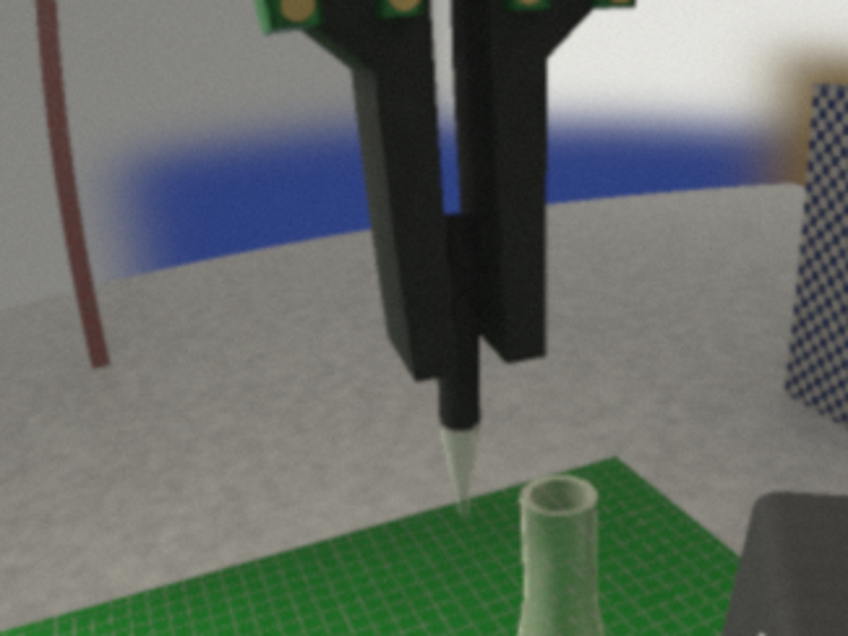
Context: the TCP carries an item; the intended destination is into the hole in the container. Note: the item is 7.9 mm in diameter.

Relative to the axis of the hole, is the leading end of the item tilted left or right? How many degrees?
2 deg left
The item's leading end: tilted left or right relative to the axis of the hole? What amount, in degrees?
2 deg left
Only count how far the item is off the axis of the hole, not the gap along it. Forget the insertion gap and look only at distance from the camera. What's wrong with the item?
Too close to the camera.
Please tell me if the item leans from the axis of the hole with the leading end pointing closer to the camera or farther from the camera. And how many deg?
1 deg closer
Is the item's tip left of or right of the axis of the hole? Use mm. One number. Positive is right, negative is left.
-19.8
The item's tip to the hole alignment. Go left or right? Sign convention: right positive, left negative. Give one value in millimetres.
19.8
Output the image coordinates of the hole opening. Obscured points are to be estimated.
(558, 494)
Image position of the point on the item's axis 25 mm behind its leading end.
(459, 402)
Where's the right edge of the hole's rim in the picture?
(588, 493)
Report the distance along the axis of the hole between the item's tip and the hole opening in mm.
0.2 mm
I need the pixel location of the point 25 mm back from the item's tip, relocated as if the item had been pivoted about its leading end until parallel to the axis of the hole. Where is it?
(454, 403)
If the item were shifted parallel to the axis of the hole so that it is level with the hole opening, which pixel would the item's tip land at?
(464, 515)
